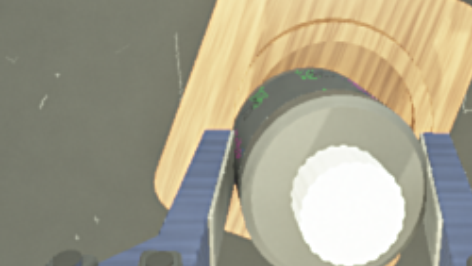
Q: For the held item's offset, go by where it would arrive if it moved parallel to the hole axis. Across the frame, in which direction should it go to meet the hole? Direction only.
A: right
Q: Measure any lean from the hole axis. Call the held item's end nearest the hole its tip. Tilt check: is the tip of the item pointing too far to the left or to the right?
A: left
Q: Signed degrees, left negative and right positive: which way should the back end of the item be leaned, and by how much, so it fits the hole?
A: -11.1°
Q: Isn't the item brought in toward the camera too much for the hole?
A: No
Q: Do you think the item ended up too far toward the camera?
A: No
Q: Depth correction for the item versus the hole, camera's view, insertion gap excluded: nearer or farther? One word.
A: nearer
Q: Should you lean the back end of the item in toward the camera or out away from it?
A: away
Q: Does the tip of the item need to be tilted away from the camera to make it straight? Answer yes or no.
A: no
